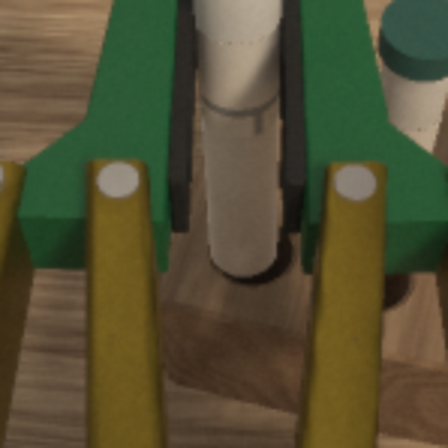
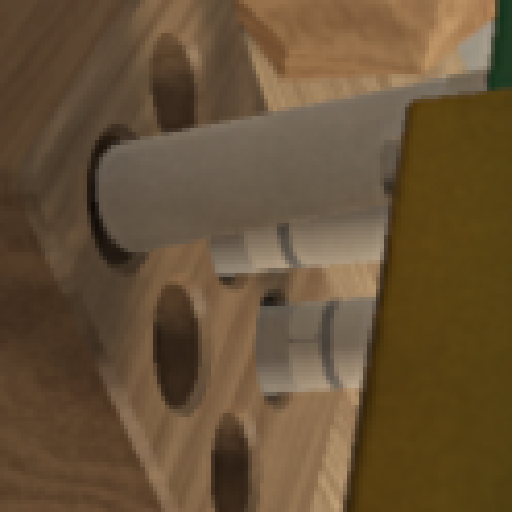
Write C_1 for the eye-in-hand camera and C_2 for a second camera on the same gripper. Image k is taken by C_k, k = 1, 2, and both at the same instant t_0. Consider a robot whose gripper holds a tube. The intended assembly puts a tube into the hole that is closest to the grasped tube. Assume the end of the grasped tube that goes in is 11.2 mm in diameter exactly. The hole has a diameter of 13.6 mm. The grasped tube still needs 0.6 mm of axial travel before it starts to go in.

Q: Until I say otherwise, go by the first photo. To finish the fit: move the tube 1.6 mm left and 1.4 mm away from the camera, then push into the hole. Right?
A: No. That move goes the wrong way. Swing the tube's tail end 5° toward the camera, pivoting on its leading end. Move the tube 1.6 mm right and 1.4 mm away from the camera. Then push it straight in.
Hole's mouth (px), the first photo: (253, 247)
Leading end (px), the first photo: (243, 252)
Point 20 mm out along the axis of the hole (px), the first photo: (255, 182)
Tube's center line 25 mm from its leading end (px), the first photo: (241, 156)
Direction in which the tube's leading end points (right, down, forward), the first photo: [0.06, 0.76, 0.65]
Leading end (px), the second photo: (119, 199)
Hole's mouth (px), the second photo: (123, 199)
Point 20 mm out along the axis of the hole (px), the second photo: (308, 180)
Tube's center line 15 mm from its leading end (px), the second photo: (260, 171)
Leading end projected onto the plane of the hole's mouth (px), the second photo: (113, 200)
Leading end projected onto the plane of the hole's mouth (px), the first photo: (243, 254)
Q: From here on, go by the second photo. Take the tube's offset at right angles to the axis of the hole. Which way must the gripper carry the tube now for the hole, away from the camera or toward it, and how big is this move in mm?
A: Away from the camera, 2.1 mm.
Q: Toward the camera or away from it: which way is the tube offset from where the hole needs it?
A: Toward
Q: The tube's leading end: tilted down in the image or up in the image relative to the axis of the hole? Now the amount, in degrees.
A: Down, 5°
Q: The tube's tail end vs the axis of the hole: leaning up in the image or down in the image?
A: Up
